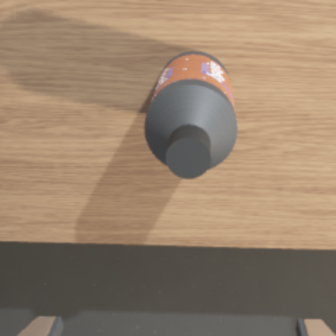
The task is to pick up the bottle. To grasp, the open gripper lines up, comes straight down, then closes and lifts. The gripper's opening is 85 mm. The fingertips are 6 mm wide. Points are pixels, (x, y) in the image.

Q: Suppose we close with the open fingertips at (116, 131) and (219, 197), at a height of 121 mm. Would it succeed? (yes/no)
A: no
